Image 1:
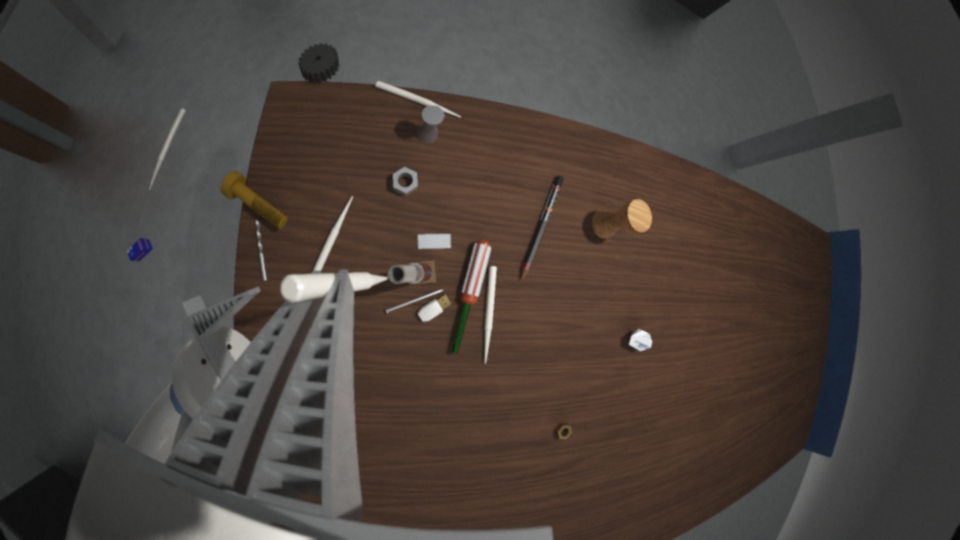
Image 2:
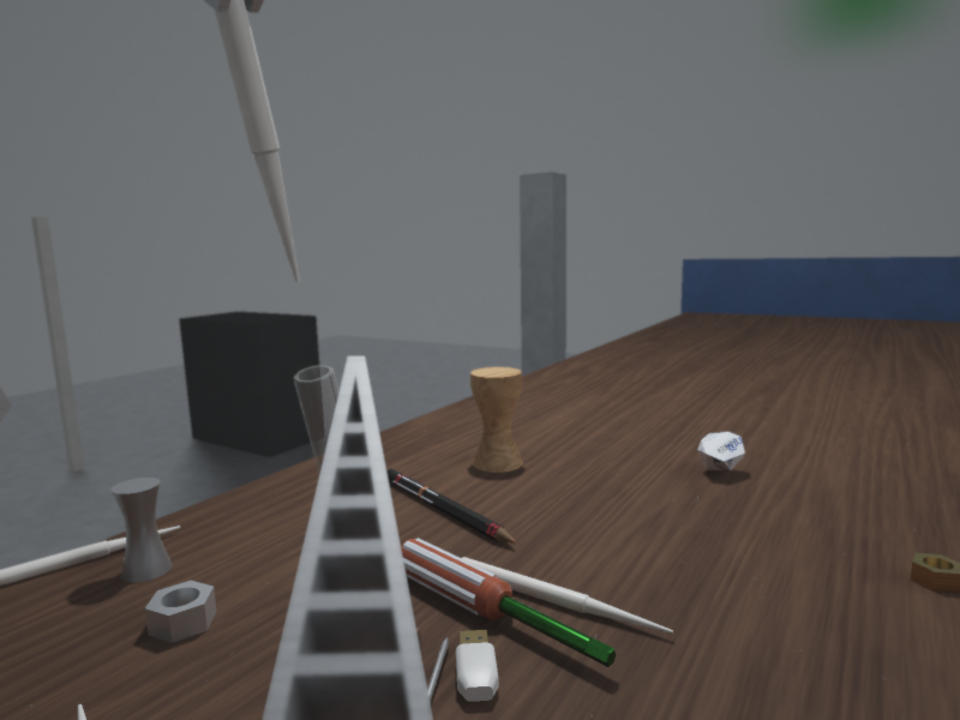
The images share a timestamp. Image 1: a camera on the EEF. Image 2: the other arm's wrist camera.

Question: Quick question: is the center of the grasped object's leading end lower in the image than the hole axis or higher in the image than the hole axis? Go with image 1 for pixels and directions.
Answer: lower
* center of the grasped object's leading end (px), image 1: [386, 278]
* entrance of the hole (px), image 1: [396, 274]
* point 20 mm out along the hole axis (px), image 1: [389, 274]
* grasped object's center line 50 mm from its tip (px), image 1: [358, 281]
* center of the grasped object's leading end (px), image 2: [297, 281]
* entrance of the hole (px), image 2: [313, 373]
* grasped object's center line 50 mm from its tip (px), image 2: [255, 111]
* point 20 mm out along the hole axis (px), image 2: [299, 317]
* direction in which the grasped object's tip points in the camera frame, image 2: [0.13, 0.90, 0.41]
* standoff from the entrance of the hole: 31.7 mm
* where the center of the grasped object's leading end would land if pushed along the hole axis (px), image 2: [320, 372]
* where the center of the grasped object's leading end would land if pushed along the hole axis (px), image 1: [398, 277]
